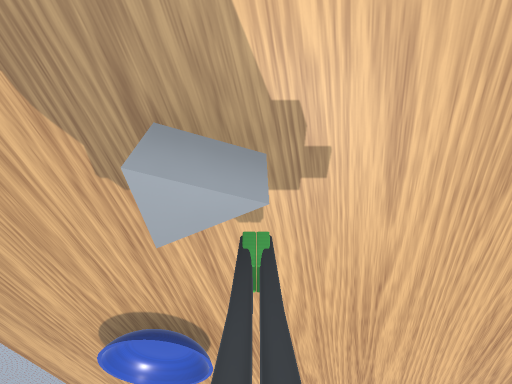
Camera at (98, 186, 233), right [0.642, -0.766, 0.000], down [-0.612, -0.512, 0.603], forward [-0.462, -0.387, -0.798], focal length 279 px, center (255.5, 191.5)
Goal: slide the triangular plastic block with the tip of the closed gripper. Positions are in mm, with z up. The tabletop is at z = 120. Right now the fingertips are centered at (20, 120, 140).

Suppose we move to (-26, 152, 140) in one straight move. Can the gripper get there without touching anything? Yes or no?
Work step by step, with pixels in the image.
Path of the gripper's tip: (256, 244) to (152, 264)
Height above the table: 20 mm to 20 mm
Nothing is in the way.
Answer: Yes

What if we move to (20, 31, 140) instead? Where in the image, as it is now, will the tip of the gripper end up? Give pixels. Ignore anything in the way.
(368, 309)

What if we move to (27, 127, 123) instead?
(254, 207)

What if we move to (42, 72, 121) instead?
(345, 237)

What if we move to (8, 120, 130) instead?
(241, 243)

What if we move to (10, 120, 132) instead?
(243, 244)

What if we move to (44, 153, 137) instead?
(232, 171)

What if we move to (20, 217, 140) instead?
(45, 124)
